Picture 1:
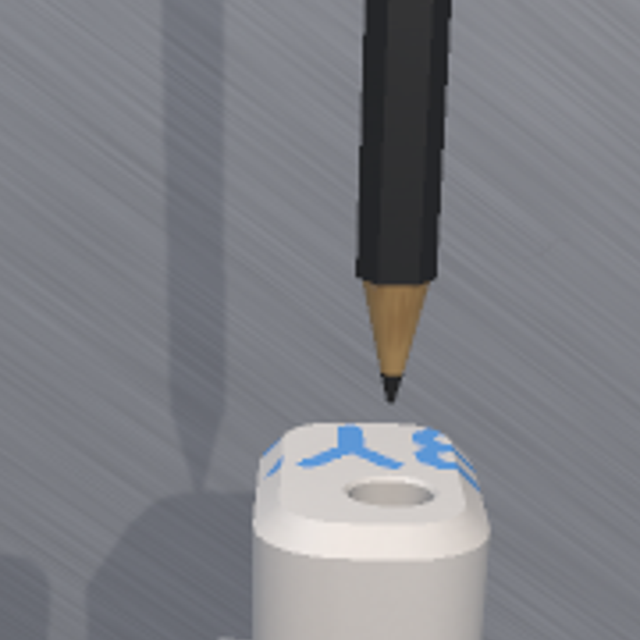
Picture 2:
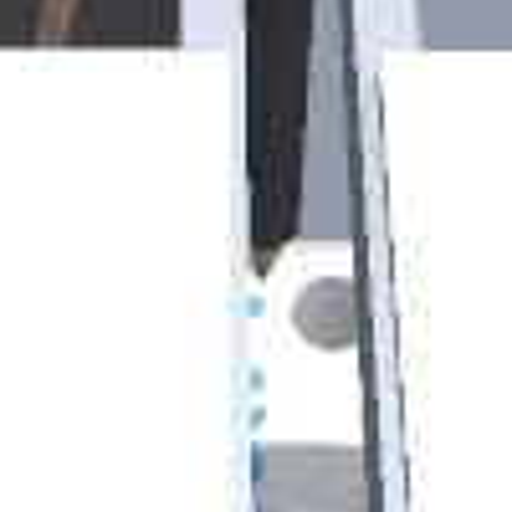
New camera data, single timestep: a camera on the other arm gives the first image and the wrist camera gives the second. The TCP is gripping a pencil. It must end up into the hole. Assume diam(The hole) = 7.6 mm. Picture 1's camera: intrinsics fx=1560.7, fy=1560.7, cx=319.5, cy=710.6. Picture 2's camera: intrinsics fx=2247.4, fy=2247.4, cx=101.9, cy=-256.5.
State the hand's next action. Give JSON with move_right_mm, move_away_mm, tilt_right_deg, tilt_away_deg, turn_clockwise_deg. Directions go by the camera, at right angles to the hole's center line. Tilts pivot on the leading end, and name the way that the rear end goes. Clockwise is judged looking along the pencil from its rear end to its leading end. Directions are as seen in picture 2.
{"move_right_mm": 6.6, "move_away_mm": 0.5, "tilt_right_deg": 0, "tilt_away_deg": 0, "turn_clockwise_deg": 0}
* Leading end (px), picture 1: x=390, y=402
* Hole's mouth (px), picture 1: x=391, y=490
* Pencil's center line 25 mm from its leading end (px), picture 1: x=403, y=106
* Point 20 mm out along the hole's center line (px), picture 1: x=401, y=259
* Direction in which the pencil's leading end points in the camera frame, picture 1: [-0.02, 0.89, 0.45]
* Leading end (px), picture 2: x=261, y=277
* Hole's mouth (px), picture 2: x=331, y=310
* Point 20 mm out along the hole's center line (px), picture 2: x=340, y=201
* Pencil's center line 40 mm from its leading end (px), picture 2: x=271, y=29
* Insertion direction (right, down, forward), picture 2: [0.03, 0.67, 0.74]
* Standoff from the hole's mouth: 6.1 mm
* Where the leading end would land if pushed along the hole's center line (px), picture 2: x=260, y=309
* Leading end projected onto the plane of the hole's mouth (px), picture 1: x=387, y=467

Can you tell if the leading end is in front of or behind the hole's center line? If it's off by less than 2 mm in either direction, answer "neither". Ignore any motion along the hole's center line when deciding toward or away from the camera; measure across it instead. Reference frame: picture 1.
Behind

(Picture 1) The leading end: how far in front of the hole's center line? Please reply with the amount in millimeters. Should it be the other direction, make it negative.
-6.6
